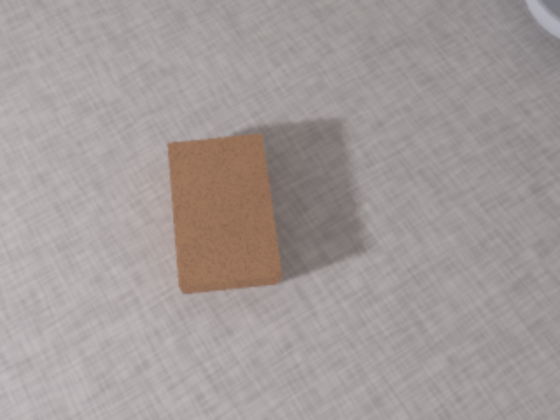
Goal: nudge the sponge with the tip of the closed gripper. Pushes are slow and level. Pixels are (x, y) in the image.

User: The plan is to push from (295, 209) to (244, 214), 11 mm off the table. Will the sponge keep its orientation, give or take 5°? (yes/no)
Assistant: yes
